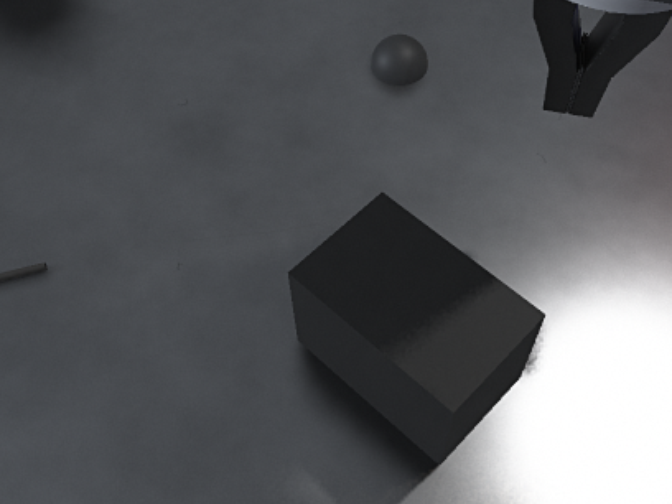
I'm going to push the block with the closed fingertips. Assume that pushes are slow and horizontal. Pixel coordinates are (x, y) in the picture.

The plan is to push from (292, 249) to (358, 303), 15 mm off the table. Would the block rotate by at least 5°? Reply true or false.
false
